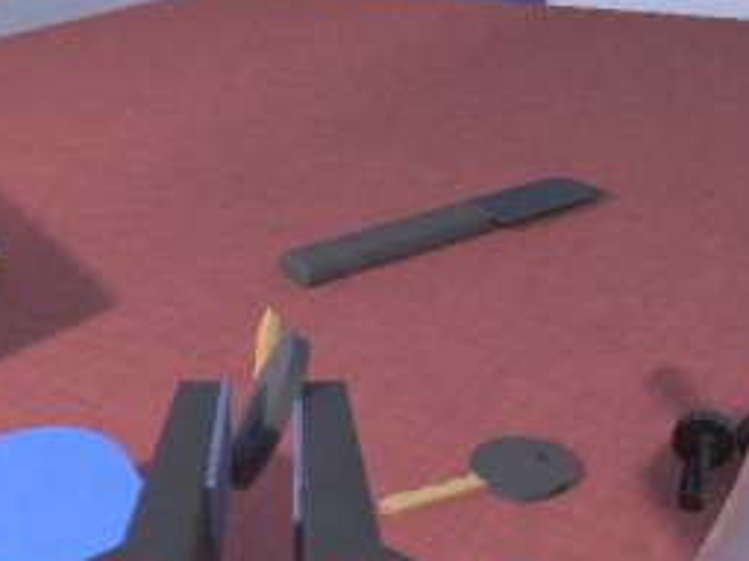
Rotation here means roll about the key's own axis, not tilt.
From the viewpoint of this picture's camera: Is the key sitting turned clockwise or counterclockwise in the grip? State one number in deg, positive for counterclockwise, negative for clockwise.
-27

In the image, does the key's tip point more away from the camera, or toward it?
away

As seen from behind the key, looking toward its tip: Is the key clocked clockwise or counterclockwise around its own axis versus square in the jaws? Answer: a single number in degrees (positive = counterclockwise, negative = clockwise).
-27

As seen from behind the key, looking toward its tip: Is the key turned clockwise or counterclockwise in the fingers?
clockwise

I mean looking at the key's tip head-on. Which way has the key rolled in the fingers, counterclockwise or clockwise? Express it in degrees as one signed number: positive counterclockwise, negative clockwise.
+27
